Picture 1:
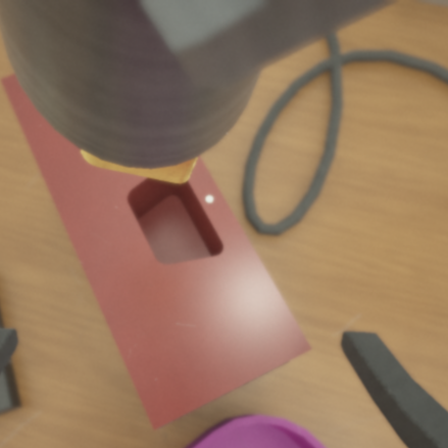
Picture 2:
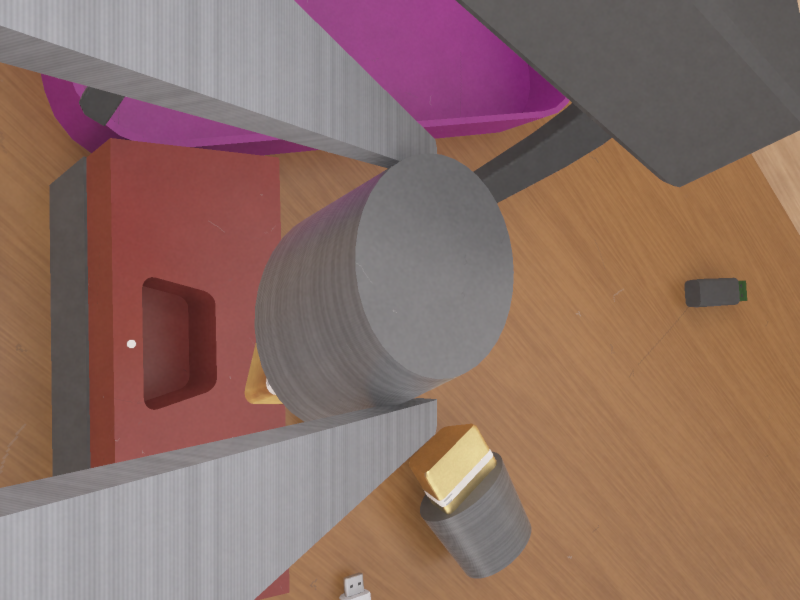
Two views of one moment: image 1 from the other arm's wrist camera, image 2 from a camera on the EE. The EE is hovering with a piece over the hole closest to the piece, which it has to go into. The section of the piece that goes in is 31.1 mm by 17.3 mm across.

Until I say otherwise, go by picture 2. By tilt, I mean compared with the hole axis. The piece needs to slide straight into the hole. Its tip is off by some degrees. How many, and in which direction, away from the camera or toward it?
4 degrees, away from the camera.
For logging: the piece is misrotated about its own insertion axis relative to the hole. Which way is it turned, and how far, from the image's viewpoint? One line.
clockwise 19 degrees
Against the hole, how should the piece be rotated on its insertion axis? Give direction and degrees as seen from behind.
Anticlockwise 19°
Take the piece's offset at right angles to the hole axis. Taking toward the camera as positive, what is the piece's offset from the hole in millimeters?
-7 mm
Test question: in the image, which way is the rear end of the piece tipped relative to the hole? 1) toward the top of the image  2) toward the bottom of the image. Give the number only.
1
